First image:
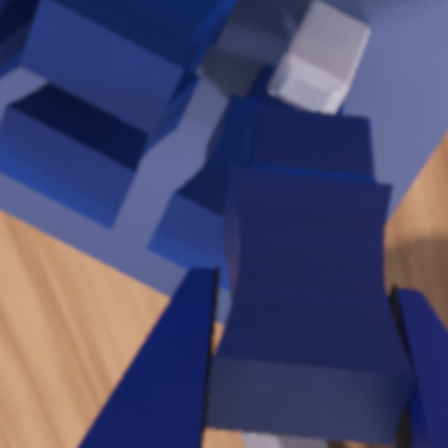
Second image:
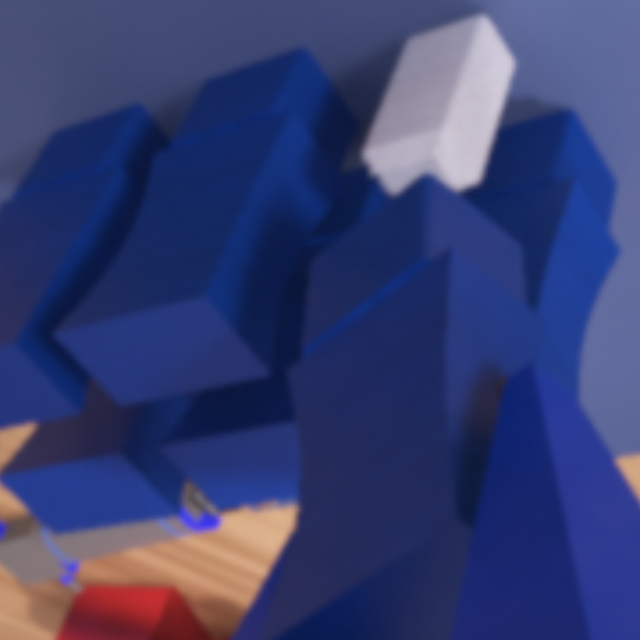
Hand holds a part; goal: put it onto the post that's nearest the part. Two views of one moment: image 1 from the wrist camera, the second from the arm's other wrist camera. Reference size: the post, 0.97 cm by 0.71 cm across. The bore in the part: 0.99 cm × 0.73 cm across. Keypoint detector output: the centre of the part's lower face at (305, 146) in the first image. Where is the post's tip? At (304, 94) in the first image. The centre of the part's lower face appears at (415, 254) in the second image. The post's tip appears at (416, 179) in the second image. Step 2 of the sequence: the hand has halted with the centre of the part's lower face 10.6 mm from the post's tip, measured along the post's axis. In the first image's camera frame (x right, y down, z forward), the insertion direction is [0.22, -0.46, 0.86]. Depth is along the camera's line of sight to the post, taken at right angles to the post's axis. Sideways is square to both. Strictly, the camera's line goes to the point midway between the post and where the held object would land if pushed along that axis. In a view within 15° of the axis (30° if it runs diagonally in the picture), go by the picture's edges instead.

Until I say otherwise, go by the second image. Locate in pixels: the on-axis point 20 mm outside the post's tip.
(359, 341)
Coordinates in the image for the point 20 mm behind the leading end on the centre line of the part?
(413, 427)
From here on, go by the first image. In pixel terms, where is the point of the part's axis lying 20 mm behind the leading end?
(305, 266)
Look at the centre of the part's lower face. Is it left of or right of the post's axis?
right
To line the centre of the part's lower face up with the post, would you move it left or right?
left
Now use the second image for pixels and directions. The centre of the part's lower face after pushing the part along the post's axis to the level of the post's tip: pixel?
(442, 173)
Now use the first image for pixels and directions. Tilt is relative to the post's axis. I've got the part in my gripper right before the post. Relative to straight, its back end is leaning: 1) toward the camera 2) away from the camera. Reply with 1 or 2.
2
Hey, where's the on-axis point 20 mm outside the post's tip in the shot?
(266, 178)
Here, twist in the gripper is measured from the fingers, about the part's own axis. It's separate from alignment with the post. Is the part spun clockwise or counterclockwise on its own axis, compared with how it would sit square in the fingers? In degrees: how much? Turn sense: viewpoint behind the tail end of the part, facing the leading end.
0°
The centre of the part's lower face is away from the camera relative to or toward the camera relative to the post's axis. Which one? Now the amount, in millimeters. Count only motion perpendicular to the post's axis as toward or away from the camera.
0.3 mm away
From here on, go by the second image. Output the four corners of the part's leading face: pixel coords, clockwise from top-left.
(306, 262), (427, 166), (525, 247), (405, 335)
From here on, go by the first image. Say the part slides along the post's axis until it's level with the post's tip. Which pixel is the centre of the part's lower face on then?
(323, 104)
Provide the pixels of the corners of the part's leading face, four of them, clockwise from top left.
(253, 101), (372, 115), (354, 189), (242, 176)
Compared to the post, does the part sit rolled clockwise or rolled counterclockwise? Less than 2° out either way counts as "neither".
counterclockwise
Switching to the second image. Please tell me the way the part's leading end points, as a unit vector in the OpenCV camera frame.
[0.00, -0.58, 0.82]
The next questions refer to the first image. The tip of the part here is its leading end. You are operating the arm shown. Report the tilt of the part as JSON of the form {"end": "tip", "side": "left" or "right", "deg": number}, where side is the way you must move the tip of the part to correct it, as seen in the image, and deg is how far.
{"end": "tip", "side": "right", "deg": 14}
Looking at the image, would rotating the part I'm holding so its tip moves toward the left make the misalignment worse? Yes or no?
Yes
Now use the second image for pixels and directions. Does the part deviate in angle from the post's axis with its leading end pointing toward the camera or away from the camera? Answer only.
away
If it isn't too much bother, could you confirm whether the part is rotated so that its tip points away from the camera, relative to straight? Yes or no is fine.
Yes
